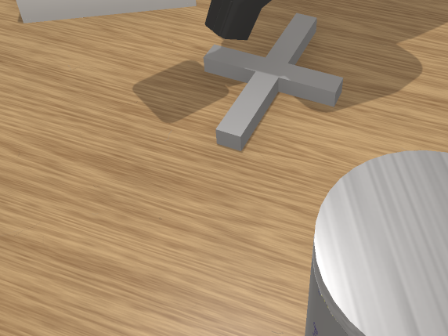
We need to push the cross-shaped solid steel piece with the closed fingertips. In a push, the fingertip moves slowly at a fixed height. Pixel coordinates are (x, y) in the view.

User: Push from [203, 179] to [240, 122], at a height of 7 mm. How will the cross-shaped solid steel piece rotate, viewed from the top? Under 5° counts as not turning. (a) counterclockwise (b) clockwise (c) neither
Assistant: c
